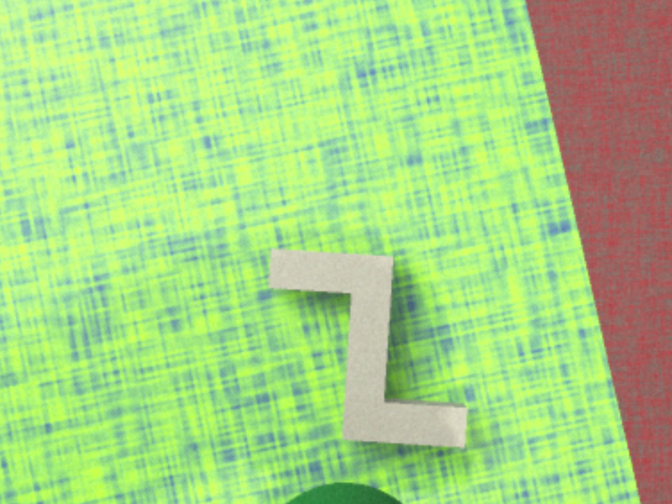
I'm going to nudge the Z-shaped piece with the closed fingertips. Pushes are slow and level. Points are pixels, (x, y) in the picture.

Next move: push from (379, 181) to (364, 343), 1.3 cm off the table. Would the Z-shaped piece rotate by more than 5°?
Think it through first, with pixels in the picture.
In the picture, it goes mostly down.
The center of mass is at (368, 346).
The push's line passes through the center of mass.
Pushing down, through the center of mass, slides it with almost no turn.
Answer: No.
